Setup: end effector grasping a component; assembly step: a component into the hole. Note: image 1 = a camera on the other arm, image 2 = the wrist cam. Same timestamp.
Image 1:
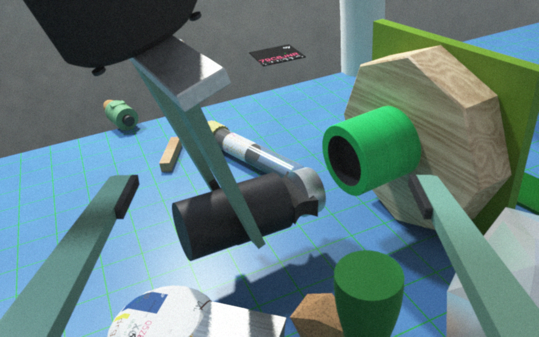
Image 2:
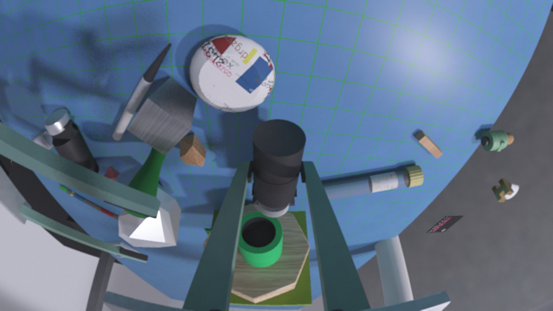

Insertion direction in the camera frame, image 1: [0.86, -0.33, 0.39]
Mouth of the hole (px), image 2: (258, 231)
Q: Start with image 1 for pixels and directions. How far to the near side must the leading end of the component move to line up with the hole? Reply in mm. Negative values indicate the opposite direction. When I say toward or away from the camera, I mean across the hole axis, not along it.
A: 23
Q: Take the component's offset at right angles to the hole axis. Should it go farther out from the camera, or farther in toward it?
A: Farther in toward the camera, 23 mm.
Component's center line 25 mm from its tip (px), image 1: (275, 201)
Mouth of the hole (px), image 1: (343, 161)
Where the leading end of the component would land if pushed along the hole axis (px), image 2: (273, 211)
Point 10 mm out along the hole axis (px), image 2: (257, 226)
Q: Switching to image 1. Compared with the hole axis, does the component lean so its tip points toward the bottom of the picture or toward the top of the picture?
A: Down
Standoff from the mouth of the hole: 12 mm
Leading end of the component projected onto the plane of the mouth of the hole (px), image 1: (330, 182)
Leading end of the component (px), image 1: (313, 189)
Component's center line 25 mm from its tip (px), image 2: (274, 187)
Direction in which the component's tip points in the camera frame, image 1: [0.89, -0.26, 0.38]
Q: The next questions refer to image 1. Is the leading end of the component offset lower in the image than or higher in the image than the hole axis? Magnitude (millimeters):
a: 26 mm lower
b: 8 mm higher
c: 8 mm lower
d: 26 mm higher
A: c
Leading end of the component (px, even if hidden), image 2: (273, 203)
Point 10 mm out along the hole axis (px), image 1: (328, 167)
